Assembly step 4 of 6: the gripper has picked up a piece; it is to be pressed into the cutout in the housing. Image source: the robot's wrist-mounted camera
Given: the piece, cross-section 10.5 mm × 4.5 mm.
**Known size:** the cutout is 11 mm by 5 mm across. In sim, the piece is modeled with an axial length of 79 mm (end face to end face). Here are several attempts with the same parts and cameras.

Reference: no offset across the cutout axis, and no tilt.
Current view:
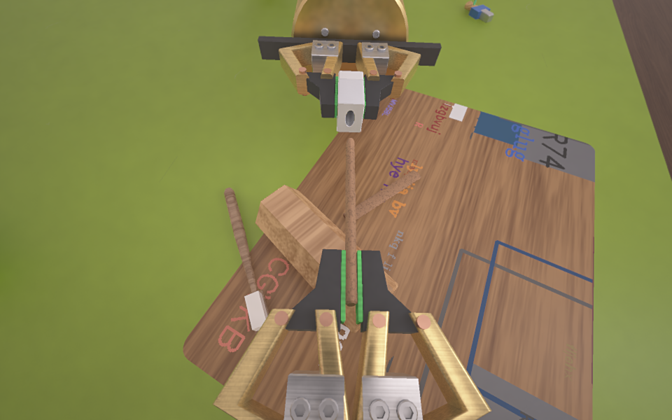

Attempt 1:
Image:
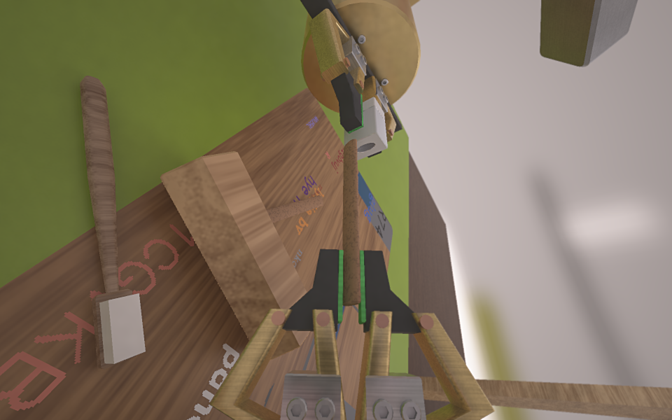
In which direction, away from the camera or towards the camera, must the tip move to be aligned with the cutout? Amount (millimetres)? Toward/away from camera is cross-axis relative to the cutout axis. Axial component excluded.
Away, 7.1 mm
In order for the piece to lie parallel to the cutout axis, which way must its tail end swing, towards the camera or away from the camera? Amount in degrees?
0°
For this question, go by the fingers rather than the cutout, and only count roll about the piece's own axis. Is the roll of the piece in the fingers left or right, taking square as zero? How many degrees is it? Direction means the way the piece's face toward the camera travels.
Right, 30°
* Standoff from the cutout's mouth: 3.5 mm

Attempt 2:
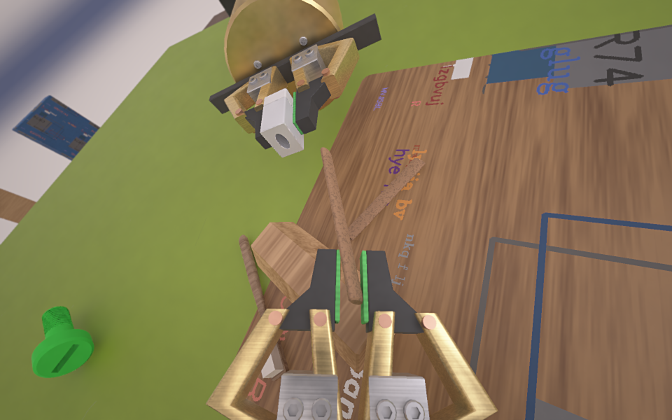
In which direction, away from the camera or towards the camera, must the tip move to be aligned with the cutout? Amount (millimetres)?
Towards, 4.9 mm
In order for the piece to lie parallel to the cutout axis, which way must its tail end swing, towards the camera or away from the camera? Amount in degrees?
Away, 3°
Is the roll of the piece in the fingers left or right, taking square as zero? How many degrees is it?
Left, 27°
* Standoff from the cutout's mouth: 2.5 mm

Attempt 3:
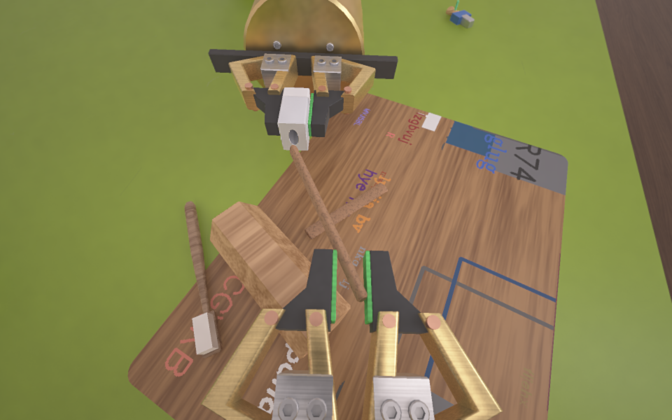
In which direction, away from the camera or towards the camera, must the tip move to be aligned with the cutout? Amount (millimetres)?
Away, 1.8 mm
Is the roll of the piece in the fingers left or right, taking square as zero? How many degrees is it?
Left, 5°
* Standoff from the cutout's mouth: 10.8 mm

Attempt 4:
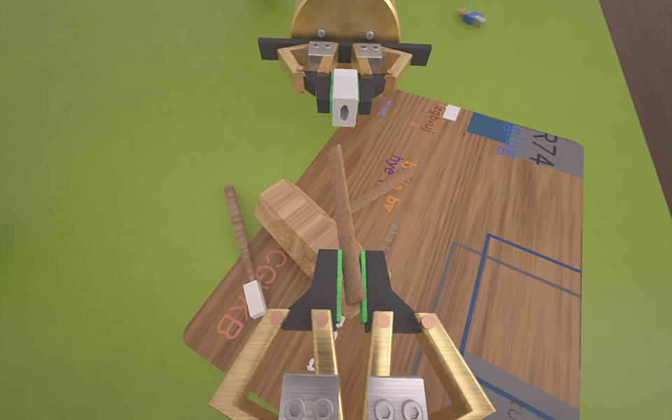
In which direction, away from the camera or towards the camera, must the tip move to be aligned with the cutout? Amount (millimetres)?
Towards, 1.0 mm
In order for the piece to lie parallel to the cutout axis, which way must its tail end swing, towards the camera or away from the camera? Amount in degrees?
Away, 3°
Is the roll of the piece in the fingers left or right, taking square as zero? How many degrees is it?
Right, 29°
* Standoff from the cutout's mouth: 28.3 mm

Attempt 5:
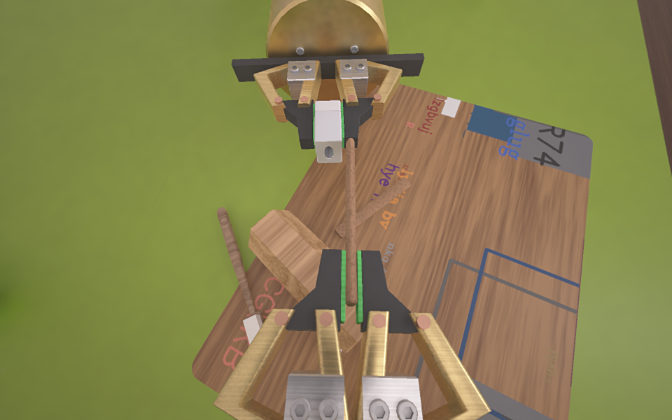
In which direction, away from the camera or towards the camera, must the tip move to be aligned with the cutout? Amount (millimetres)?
Away, 7.6 mm
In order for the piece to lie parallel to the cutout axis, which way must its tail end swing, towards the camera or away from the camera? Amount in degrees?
Away, 6°
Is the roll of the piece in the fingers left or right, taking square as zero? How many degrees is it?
0°
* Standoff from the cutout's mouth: 0.6 mm

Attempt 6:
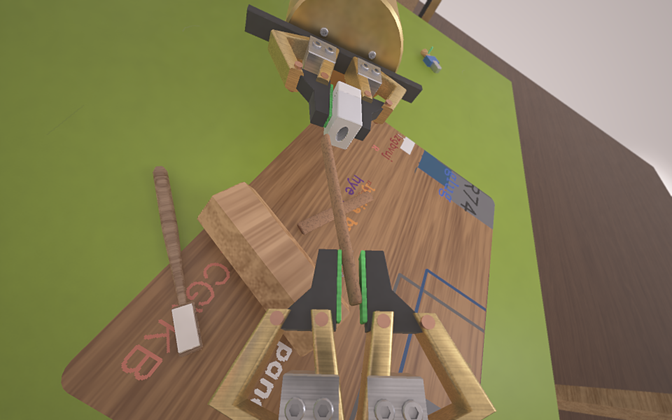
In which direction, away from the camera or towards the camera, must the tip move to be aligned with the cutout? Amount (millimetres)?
Away, 3.2 mm
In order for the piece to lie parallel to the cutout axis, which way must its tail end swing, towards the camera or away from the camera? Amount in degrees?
Towards, 3°
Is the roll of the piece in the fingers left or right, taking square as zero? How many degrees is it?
Right, 9°
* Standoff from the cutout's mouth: 7.7 mm

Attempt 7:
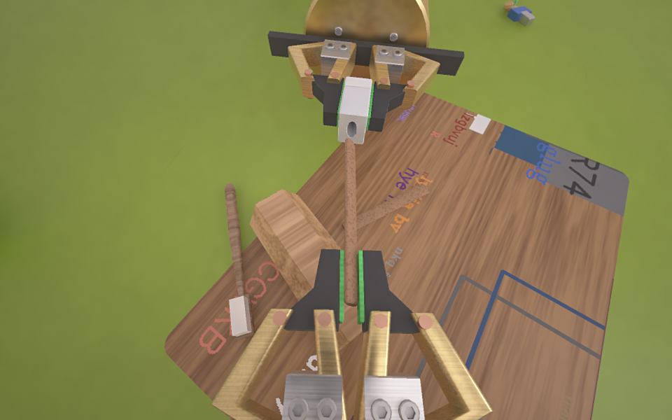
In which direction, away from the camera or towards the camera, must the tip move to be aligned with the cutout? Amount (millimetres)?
Towards, 3.8 mm
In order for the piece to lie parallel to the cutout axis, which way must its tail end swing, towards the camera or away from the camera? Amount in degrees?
Away, 2°
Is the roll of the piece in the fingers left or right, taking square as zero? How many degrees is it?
Left, 21°
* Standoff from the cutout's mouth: 6.2 mm
